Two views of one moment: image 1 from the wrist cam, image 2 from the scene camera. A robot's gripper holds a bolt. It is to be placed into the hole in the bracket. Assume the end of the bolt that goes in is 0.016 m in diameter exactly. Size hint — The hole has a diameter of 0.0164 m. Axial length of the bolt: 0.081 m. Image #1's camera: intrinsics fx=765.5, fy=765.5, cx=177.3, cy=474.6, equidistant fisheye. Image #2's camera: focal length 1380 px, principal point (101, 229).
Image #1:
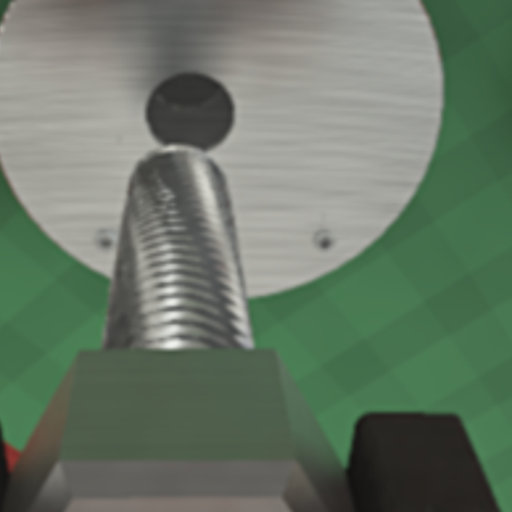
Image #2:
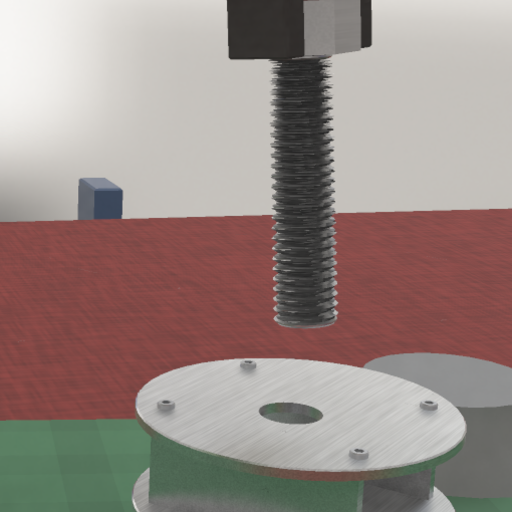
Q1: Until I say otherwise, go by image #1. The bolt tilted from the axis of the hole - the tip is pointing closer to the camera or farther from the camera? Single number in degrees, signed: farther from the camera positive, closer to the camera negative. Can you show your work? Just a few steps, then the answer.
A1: Tip at (178, 190)
50 mm back along its center line: (178, 366)
If it were straight, that would be at (183, 399)
The difference has a component of 32.1 px closer to the camera
At about 7.56 px/mm, that's 32.1 / 7.56 = 4.2 mm
Its tail end leans asin(4.2 / 50) = 5° that way, so its tip points farther from the camera
=> +5
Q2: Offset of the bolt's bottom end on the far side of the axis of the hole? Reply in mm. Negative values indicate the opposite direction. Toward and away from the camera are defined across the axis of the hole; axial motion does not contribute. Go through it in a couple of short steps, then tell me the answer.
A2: Image #1: tip at (178, 190), hole at (190, 114)
Image #2: tip at (305, 321), hole at (290, 413)
Let g be the gap along the axis, d the offset away from image #1's camera, and s the offset to the right in image #1
s ≈ -2.7 mm
In image #1 it looks 11.9 mm out along the axis: 0.34 g + 0.94 d + 0.03 s = 11.9
In image #2 it looks 22.9 mm out along the axis: 0.94 g - 0.13 d + 0.3 s = 22.9
Solving: g = 25.7 mm, d = 3.4 mm
=> +3.4
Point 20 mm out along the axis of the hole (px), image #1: (193, 155)
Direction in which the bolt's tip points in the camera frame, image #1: [0.00, -0.67, 0.75]
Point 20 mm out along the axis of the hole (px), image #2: (295, 338)
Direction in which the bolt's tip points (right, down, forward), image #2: [0.04, 0.98, 0.17]
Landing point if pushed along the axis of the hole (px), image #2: (299, 418)
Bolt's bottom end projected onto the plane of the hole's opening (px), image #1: (176, 133)
